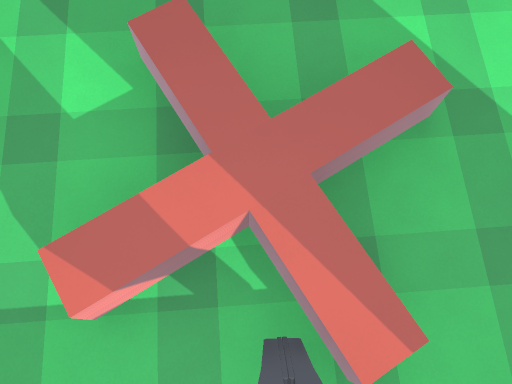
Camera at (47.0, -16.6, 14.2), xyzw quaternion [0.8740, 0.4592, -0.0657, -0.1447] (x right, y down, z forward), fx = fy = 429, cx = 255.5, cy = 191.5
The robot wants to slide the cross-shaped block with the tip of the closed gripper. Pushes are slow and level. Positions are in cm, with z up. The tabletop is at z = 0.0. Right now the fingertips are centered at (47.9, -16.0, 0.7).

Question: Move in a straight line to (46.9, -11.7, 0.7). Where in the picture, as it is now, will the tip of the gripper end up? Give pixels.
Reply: (371, 238)

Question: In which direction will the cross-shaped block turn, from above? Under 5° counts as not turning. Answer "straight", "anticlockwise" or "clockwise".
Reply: anticlockwise

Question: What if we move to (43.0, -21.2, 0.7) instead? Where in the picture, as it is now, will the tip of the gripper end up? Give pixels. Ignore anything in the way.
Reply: (46, 309)

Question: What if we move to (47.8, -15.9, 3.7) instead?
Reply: (293, 342)

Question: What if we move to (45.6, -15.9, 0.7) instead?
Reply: (240, 279)

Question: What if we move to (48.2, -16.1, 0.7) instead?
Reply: (283, 356)
